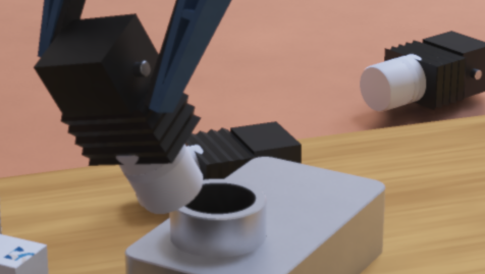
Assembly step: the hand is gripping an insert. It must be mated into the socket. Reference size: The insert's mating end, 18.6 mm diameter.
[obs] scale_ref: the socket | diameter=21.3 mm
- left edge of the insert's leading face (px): (145, 202)
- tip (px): (173, 191)
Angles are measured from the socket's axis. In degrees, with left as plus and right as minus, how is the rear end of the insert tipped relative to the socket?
+24°
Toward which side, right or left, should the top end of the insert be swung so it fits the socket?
right
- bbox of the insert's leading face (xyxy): [145, 170, 202, 213]
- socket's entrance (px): (217, 198)
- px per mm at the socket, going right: 3.4
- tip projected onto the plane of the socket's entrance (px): (174, 218)
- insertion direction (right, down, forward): [0.00, 0.91, 0.40]
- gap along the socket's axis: 8 mm
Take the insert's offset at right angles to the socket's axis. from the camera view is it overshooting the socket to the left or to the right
to the left
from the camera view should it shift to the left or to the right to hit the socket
to the right
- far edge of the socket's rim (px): (217, 183)
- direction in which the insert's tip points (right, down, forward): [0.40, 0.73, 0.56]
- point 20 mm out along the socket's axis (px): (217, 134)
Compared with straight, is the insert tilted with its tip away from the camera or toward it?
It's tilted with its tip away from the camera.
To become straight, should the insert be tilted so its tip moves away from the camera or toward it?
It should be tilted so its tip moves toward the camera.
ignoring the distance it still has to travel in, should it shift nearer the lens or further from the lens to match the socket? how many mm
further from the lens, 14 mm
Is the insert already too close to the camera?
Yes
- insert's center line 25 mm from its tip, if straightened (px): (172, 108)
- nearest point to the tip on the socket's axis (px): (217, 171)
